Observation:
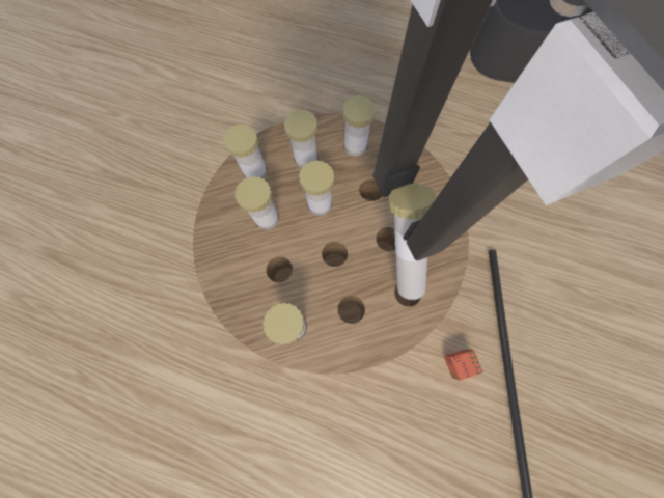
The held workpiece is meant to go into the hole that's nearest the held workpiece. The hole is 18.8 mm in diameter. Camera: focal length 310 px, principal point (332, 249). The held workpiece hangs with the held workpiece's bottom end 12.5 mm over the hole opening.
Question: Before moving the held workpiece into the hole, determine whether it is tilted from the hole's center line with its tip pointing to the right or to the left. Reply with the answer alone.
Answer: right
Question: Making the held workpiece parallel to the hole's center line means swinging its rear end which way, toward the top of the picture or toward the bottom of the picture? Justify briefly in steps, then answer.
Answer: Tip at (411, 289)
50 mm back along its center line: (411, 232)
If it were straight, that would be at (435, 273)
The difference has a component of 44.5 px toward the top of the picture
At about 1.86 px/mm, that's 44.5 / 1.86 = 23.9 mm
Its rear end leans asin(23.9 / 50) = 29° that way, so its tip points toward the bottom of the picture
Final answer: down
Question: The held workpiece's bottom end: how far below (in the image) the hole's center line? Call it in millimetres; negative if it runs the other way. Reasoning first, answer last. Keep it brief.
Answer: Tip at (411, 289), hole at (408, 293)
Gap along the axis ≈ 12.5 mm
Pushed straight in, it lands at (407, 292)
Its miss has a component of 0.9 px toward the top of the picture
Scale that way ≈ 1.45 px/mm
Offset = 0.9 / 1.45 = 0.6 mm
Final answer: -0.6
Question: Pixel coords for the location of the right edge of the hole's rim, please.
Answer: (421, 293)
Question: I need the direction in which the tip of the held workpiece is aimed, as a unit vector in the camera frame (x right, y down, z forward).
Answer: [0.17, 0.70, 0.69]
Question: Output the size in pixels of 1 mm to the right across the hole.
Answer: 1.5
